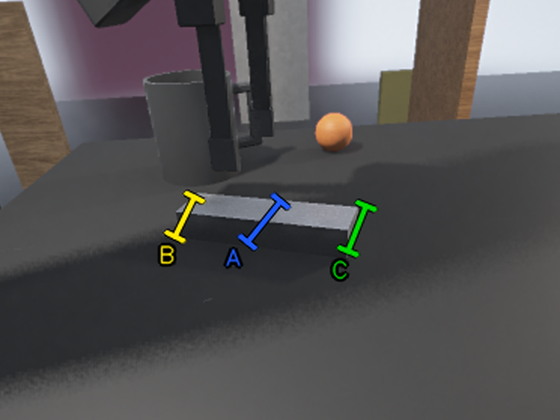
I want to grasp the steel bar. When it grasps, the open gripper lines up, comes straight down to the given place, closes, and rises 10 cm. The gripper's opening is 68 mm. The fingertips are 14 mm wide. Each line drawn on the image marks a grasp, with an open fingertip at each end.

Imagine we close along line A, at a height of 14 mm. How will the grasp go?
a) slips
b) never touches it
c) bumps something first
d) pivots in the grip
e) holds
e
